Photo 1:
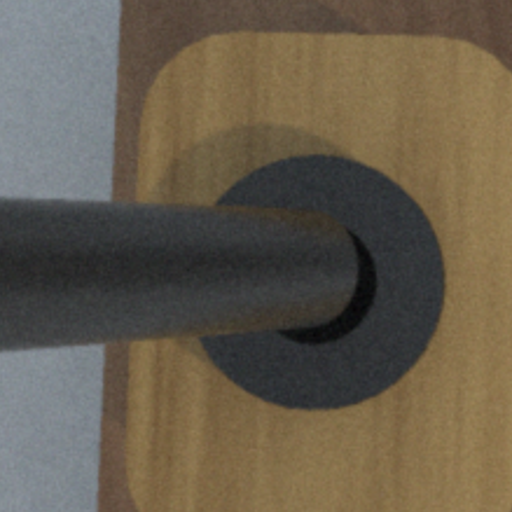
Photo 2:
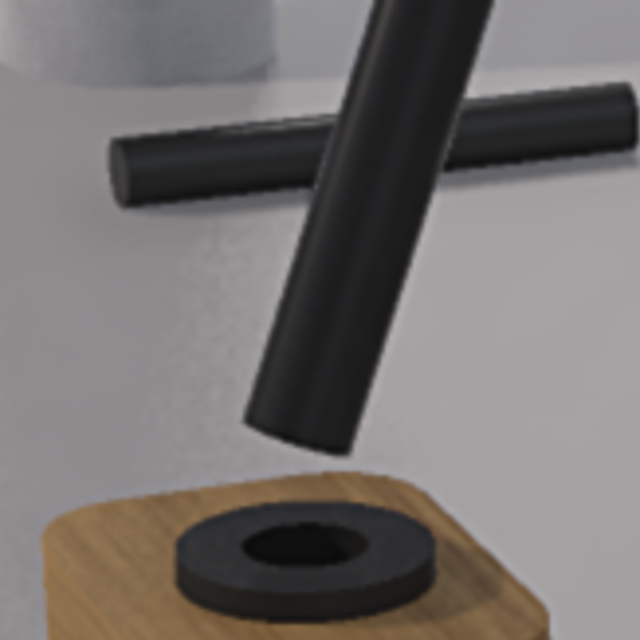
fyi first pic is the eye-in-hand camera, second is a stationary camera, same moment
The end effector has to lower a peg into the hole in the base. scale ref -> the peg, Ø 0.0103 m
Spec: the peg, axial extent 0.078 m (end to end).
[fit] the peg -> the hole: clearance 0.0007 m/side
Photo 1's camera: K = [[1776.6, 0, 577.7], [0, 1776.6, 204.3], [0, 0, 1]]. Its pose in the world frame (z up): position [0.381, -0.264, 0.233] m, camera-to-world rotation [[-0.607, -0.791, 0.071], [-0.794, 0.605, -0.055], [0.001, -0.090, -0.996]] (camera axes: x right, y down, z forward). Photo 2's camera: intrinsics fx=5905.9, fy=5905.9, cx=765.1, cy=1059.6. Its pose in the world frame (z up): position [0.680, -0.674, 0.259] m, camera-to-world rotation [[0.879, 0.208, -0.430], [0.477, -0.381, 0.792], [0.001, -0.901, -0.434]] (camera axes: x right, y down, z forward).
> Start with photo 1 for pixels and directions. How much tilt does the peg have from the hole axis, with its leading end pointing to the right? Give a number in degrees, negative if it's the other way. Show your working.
Leading end at (305, 268)
30 mm back along its center line: (88, 272)
If it were straight, that would be at (240, 244)
The difference has a component of 158.2 px to the left
At about 14.15 px/mm, that's 158.2 / 14.15 = 11.2 mm
Its rear end leans asin(11.2 / 30) = 22° that way, so its leading end points to the right
Final answer: 22

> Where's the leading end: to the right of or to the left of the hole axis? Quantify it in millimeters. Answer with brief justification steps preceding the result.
Leading end at (305, 268), hole at (314, 281)
Gap along the axis ≈ 10.6 mm
Pushed straight in, it lands at (322, 274)
Its miss has a component of 8.0 px to the right
Scale that way ≈ 10.77 px/mm
Offset = 8.0 / 10.77 = 0.7 mm
Final answer: 0.7 mm right

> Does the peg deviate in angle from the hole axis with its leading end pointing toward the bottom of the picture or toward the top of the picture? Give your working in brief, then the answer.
Leading end at (305, 268)
30 mm back along its center line: (88, 272)
If it were straight, that would be at (240, 244)
The difference has a component of 26.1 px toward the bottom of the picture
At about 14.13 px/mm, that's 26.1 / 14.13 = 1.8 mm
Its rear end leans asin(1.8 / 30) = 3° that way, so its leading end points toward the top of the picture
Final answer: Up

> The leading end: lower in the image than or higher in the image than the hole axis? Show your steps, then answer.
Leading end at (305, 268), hole at (314, 281)
Gap along the axis ≈ 10.6 mm
Pushed straight in, it lands at (322, 274)
Its miss has a component of 7.5 px toward the top of the picture
Scale that way ≈ 10.77 px/mm
Offset = 7.5 / 10.77 = 0.7 mm
Final answer: Higher
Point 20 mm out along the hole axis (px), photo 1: (278, 270)
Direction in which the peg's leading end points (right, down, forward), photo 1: [0.37, 0.02, 0.93]
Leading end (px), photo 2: (296, 438)
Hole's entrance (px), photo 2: (305, 545)
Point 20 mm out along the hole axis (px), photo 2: (297, 335)
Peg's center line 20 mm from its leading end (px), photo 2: (363, 226)
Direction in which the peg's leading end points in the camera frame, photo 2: [-0.32, 0.92, 0.21]
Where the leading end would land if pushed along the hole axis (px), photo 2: (300, 548)

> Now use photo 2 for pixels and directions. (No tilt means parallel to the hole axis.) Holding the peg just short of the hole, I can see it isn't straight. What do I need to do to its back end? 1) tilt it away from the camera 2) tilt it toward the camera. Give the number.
2

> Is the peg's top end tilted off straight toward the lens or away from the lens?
Away from the lens, 11 degrees.
